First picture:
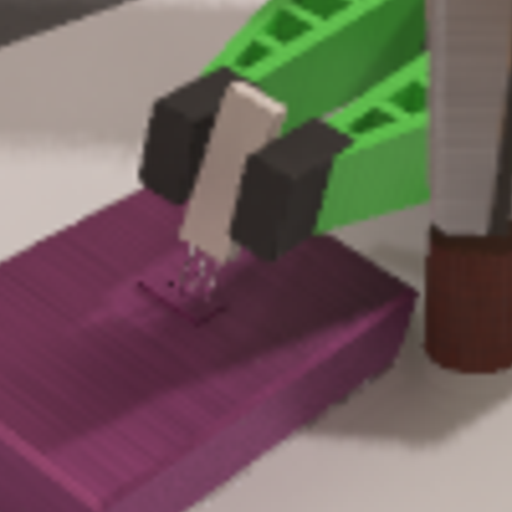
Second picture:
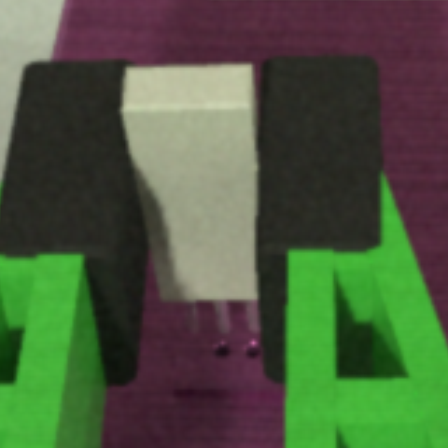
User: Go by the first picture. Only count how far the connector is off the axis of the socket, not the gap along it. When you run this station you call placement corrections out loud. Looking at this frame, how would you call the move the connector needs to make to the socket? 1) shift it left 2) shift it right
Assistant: 1

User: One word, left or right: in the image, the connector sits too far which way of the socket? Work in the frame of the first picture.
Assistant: right

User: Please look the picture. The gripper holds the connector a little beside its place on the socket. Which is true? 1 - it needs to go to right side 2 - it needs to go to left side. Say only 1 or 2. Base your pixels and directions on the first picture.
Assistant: 2

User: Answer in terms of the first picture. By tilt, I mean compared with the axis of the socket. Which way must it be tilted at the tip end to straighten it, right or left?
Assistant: right

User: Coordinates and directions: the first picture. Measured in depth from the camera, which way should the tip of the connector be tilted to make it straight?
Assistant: Away from the camera

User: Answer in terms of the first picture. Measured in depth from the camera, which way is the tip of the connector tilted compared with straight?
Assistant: Toward the camera

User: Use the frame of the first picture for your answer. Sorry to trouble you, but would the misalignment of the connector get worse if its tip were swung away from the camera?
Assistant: No

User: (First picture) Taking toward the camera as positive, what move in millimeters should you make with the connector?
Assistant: -1.8 mm

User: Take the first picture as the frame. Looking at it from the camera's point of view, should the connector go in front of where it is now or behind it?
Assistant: behind
